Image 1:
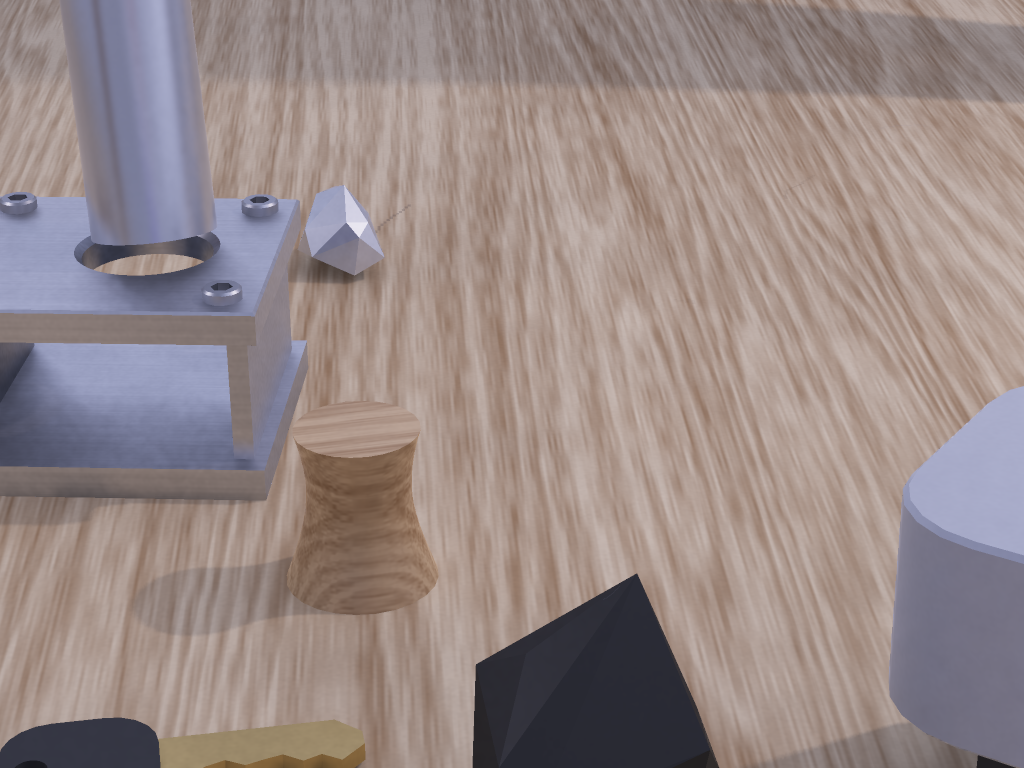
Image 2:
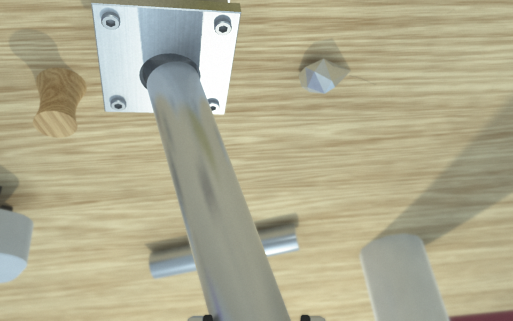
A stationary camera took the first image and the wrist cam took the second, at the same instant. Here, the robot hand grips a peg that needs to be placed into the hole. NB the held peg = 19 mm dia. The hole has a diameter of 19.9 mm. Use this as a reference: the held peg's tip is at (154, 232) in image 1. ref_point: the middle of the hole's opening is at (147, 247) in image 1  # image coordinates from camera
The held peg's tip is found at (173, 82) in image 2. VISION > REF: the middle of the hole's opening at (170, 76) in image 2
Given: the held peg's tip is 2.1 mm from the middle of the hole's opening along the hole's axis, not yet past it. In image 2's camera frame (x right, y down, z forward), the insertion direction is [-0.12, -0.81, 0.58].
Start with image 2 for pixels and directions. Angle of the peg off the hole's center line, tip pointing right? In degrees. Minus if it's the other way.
-11

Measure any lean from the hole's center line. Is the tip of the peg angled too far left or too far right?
Too far left

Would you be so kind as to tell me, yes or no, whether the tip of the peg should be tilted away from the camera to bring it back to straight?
No

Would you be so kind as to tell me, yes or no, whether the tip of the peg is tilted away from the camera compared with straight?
Yes

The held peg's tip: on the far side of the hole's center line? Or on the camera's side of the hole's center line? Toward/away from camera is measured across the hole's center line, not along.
Far side
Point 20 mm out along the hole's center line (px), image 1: (136, 121)
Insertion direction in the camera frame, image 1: [0.01, 0.91, 0.42]
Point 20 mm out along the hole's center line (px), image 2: (171, 118)
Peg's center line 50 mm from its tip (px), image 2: (208, 190)
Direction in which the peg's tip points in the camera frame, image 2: [-0.31, -0.74, 0.60]
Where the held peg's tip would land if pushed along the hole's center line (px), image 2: (173, 78)
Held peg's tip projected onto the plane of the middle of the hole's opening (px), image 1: (155, 245)

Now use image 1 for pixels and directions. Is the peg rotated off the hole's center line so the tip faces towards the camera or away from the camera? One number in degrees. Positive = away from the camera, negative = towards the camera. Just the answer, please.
-12

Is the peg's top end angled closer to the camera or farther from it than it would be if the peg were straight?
It's angled farther from the camera.
